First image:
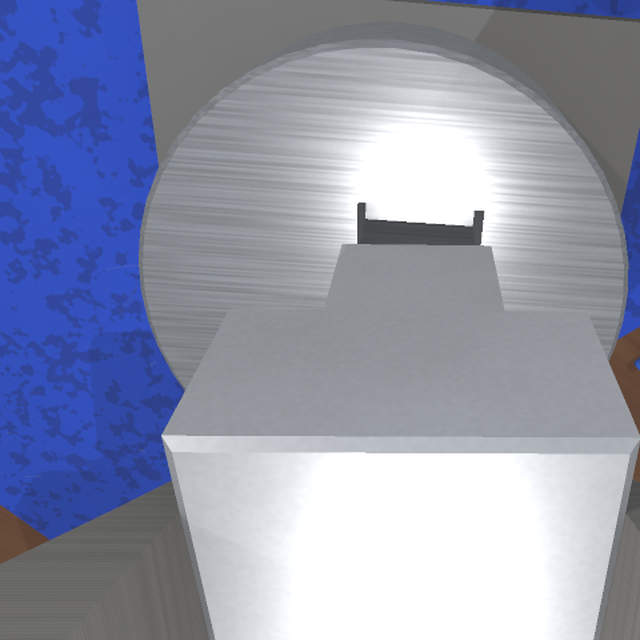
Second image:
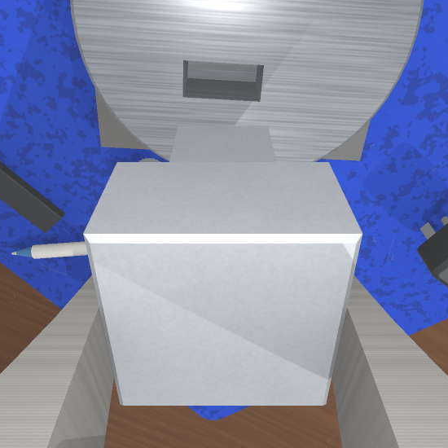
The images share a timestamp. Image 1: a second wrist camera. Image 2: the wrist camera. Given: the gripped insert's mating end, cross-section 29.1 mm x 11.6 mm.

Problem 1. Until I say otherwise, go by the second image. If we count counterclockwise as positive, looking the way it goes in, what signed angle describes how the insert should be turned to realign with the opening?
-3°
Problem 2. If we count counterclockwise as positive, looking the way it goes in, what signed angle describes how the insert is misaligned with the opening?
3°
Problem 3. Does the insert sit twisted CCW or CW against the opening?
It sits twisted 3° CCW.
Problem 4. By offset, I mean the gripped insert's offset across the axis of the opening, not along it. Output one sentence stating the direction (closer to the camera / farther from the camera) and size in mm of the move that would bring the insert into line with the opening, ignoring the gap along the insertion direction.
Move it 8.1 mm closer to the camera.
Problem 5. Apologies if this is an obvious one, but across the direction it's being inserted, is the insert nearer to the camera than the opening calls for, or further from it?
further
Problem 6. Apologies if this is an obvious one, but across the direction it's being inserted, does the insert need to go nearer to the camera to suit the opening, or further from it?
nearer
